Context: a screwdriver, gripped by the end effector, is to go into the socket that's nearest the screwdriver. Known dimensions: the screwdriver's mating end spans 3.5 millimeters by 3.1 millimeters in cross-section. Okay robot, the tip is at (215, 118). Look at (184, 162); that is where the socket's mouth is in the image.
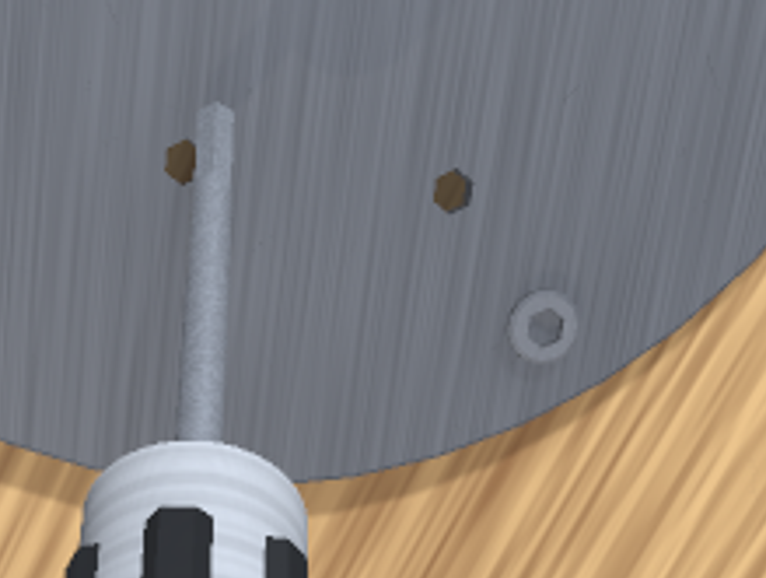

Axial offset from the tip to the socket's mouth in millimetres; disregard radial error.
Unclear when looking along the axis: probably 0 to 7 mm. A look from the side would help.
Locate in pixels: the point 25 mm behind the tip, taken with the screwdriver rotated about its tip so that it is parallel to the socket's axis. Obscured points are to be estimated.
(235, 112)
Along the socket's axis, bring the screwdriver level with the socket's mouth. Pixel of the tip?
(214, 119)
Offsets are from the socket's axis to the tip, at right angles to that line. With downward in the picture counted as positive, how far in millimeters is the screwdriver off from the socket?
-3.5 mm
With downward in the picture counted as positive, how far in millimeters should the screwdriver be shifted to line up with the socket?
+3.5 mm
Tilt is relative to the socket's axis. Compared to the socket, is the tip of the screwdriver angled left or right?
Right.
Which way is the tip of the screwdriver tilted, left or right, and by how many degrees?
Right, 4 degrees
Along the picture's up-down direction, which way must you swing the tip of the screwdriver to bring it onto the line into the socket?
Downward
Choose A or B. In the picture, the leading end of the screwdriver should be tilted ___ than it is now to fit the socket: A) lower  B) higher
A
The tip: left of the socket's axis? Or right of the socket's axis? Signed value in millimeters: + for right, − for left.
2.6
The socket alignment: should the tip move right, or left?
left
